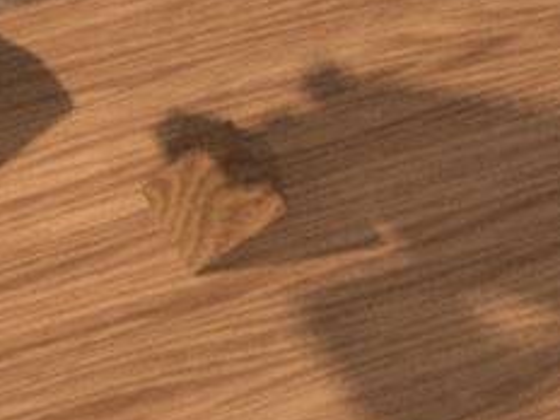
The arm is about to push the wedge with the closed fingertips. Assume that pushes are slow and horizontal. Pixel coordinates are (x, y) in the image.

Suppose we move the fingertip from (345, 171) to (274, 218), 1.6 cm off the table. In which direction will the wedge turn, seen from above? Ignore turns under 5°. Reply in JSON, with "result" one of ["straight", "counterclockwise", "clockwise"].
{"result": "clockwise"}
